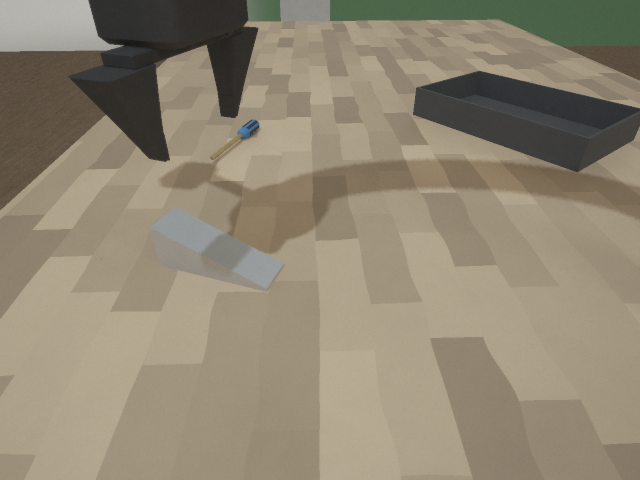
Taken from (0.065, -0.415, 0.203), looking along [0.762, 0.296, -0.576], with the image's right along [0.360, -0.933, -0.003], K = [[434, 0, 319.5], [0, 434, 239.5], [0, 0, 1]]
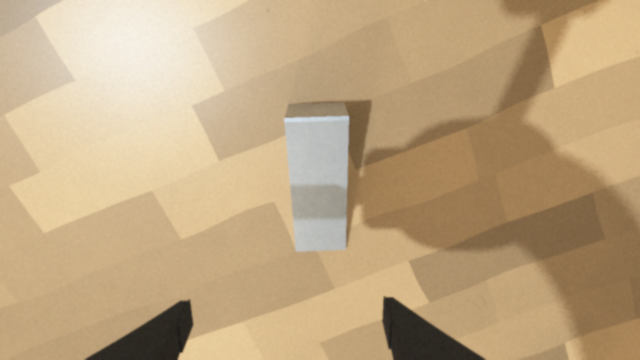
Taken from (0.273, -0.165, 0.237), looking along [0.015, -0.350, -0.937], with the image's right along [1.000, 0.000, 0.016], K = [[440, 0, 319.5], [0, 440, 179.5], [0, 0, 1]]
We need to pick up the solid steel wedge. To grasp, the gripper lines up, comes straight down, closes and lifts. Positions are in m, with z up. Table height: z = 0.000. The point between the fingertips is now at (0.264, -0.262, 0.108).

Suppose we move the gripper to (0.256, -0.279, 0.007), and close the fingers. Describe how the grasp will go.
A finger hits the solid steel wedge on the way in.
